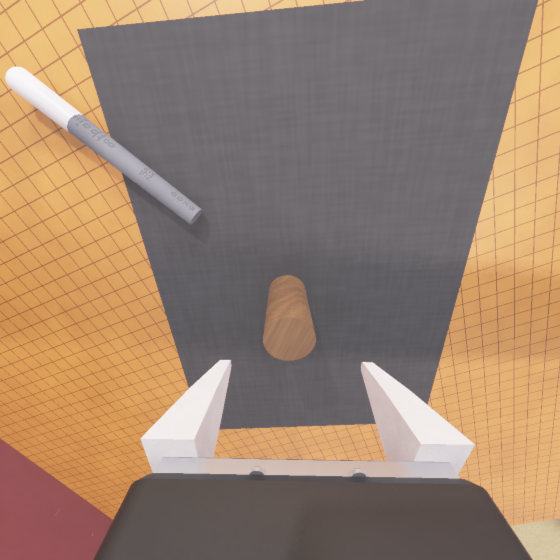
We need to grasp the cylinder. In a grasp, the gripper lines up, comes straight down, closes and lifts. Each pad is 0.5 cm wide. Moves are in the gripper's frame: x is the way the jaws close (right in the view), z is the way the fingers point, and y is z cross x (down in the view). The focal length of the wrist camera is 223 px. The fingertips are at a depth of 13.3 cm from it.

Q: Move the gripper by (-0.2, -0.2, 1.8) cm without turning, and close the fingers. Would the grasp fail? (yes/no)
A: yes

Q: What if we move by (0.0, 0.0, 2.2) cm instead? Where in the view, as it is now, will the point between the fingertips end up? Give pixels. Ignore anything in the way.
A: (294, 340)

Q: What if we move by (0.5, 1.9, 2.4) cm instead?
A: (299, 359)

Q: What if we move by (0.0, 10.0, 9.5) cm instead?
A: (287, 369)

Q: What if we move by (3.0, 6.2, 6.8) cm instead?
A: (320, 362)

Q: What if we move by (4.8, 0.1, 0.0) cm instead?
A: (376, 367)

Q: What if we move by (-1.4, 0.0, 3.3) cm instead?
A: (273, 330)

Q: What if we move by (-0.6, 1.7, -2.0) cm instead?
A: (286, 415)

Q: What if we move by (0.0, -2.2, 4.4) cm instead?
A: (293, 297)
